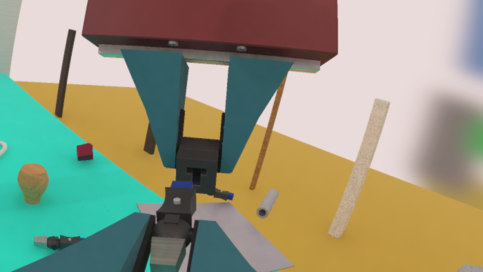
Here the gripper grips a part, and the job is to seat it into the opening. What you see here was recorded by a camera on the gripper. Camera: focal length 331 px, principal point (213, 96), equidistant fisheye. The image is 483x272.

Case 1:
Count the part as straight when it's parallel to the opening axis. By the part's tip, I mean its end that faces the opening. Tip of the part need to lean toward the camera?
Yes

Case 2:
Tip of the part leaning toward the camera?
No

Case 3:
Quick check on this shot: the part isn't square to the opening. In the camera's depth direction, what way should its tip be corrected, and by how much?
Toward the camera, 6°

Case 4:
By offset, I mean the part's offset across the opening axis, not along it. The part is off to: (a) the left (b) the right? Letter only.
a

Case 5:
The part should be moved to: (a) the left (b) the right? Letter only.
b

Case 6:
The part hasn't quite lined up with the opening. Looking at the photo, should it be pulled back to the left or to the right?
It should be pulled back to the right.
